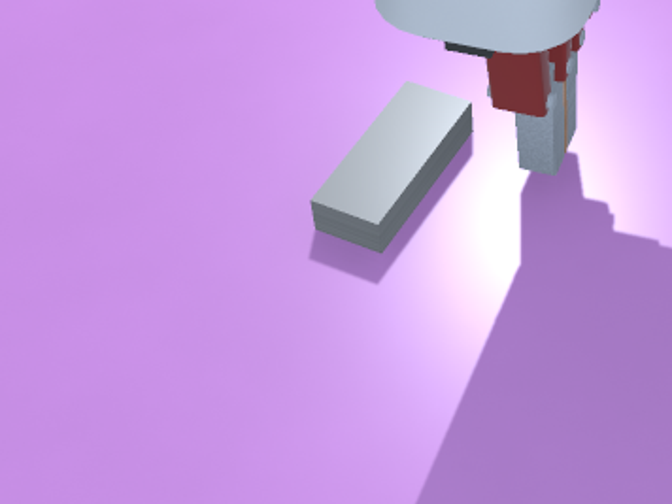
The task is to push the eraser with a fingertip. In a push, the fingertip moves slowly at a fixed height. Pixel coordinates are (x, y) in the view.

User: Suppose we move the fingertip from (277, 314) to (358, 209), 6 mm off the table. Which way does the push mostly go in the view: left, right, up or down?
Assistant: up

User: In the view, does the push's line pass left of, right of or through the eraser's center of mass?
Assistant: Through it

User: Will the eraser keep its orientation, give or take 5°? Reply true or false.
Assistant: true
